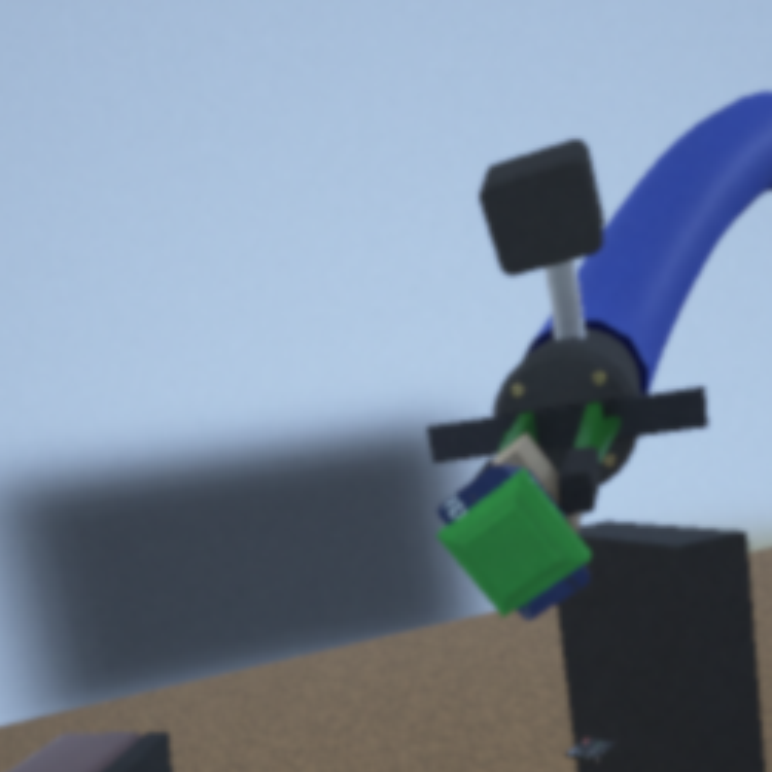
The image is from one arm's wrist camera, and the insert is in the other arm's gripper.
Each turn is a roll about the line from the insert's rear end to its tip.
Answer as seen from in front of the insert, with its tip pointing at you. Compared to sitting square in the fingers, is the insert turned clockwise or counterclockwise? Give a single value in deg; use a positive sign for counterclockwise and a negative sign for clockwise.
30
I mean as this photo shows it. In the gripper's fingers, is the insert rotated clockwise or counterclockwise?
Counterclockwise
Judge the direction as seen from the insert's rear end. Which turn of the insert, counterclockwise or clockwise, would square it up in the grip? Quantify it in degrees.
30 degrees counterclockwise
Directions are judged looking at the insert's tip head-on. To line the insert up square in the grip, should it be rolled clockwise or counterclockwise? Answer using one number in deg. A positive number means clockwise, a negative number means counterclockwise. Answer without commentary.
30
